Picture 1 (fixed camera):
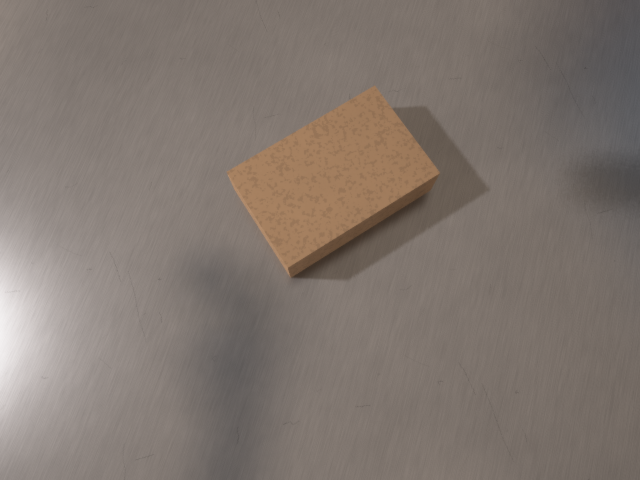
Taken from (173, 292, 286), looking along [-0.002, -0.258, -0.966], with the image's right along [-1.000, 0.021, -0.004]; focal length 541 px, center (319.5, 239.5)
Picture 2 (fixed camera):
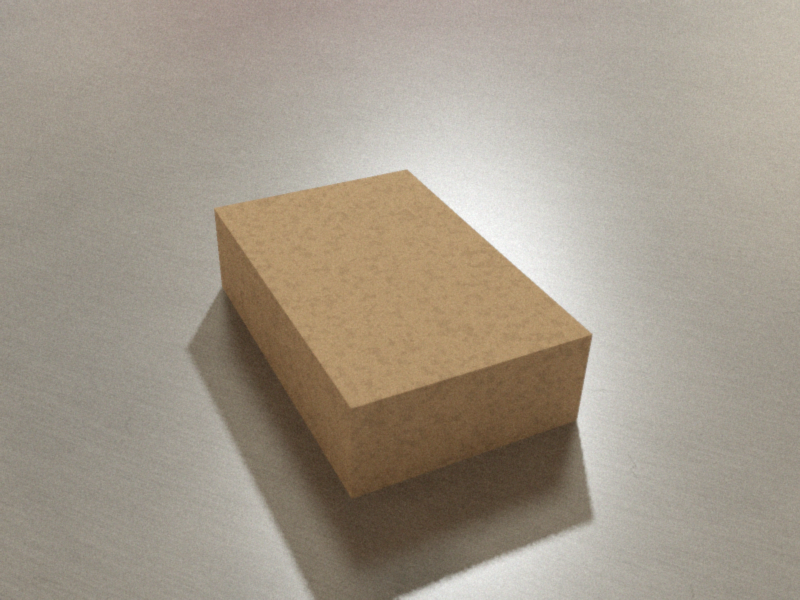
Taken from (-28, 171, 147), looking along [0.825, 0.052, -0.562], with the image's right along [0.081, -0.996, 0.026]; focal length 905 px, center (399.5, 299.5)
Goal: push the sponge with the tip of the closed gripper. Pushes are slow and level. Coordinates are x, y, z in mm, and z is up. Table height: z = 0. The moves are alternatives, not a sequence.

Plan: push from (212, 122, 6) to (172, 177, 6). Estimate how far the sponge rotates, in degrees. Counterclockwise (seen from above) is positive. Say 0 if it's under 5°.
0

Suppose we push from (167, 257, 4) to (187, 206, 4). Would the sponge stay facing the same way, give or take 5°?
No

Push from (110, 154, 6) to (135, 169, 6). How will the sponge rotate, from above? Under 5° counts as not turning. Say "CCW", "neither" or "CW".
neither

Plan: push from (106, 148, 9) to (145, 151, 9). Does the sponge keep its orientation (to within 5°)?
No

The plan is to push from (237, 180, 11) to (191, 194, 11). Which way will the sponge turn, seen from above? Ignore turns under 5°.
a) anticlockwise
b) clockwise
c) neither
a
